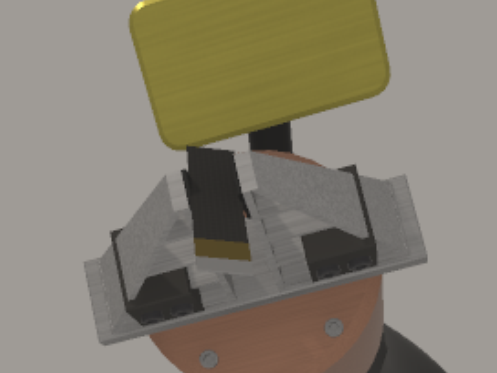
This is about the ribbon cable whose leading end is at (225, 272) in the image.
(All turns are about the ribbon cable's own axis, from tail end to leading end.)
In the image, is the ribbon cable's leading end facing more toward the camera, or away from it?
toward
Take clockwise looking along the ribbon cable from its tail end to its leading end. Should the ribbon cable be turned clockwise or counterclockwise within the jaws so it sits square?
clockwise
